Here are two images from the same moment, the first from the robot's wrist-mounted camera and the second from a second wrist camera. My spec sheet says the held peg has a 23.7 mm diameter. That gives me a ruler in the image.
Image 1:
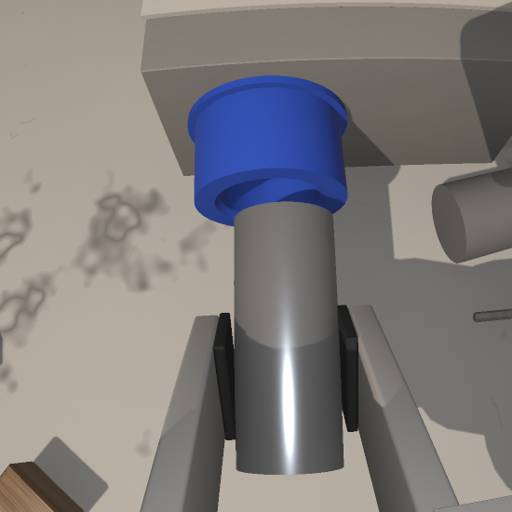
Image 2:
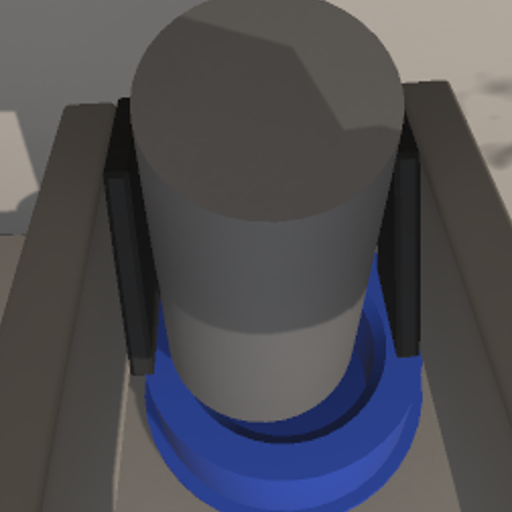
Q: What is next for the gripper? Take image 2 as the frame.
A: Shift the held peg 3 mm right. Then push it straight in.
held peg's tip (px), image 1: (283, 220)
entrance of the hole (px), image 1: (271, 202)
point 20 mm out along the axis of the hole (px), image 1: (275, 282)
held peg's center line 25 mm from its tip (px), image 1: (286, 324)
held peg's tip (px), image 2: (261, 335)
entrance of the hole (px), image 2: (283, 345)
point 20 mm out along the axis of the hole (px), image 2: (282, 291)
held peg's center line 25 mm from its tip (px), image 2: (263, 255)
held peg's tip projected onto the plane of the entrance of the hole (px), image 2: (261, 346)
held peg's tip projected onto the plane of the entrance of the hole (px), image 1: (282, 201)
